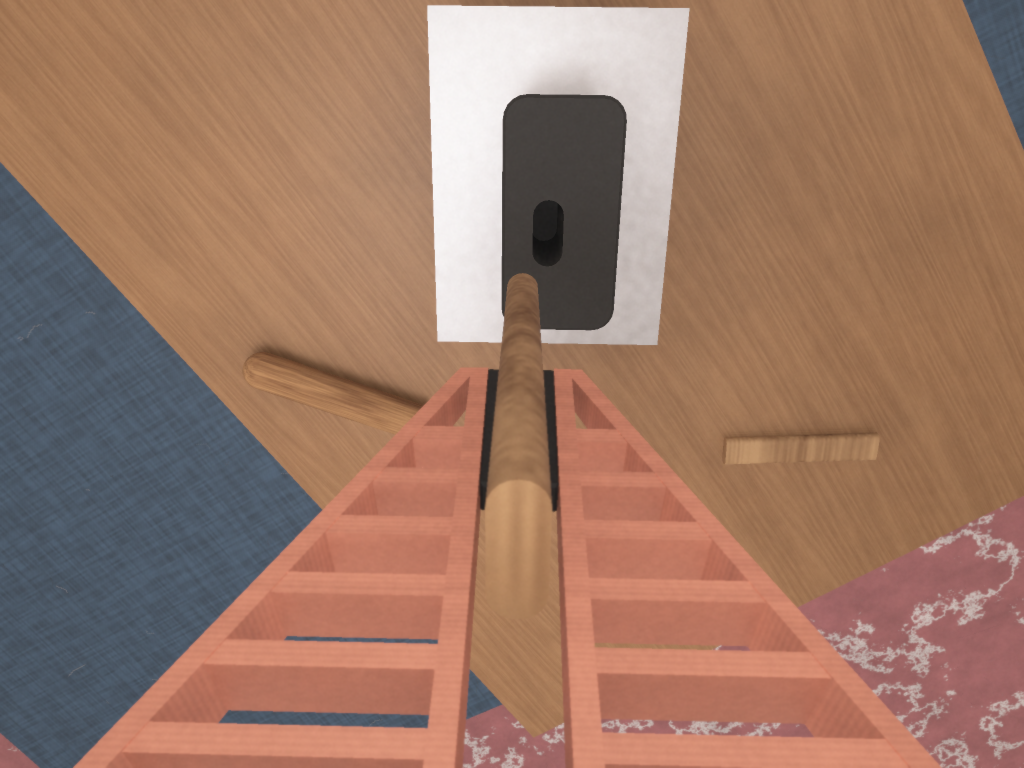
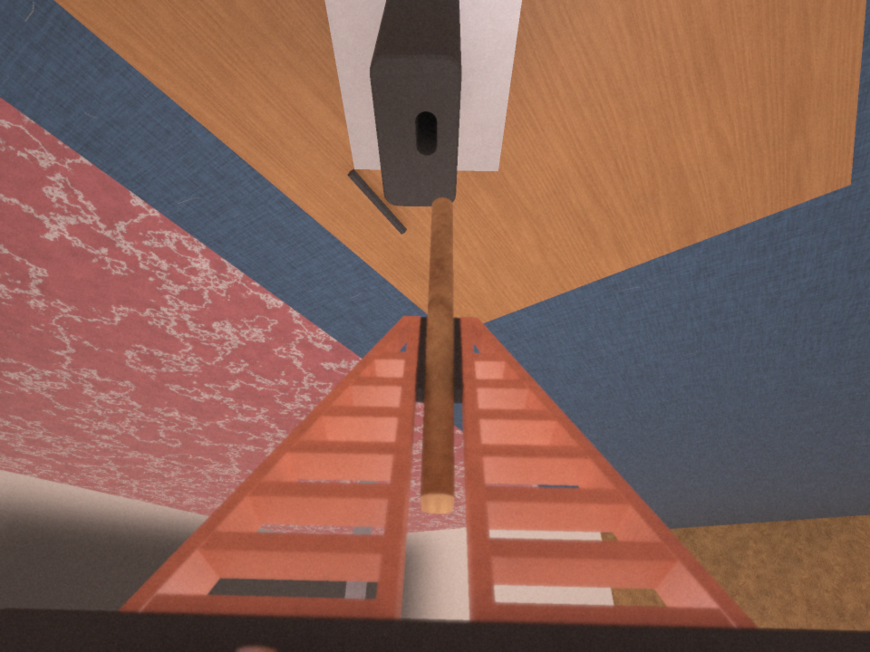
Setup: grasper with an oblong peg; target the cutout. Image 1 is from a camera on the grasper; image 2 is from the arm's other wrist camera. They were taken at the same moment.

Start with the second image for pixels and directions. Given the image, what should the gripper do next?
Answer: Move the oblong peg 6.2 mm left and 5.7 mm farther from the camera. Then push it straight in.
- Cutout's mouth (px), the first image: [547, 233]
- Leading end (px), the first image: [522, 311]
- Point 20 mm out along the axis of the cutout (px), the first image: [550, 249]
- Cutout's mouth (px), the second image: [426, 134]
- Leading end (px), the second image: [442, 219]
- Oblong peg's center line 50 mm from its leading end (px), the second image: [439, 373]
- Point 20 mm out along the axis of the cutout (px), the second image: [424, 166]
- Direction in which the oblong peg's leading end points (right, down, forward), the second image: [0.02, -0.81, 0.58]
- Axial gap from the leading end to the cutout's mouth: 53.4 mm
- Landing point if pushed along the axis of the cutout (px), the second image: [443, 120]
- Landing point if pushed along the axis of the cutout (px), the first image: [523, 254]
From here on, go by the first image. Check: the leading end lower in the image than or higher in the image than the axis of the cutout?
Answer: Lower
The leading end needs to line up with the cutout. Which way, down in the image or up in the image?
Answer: Up
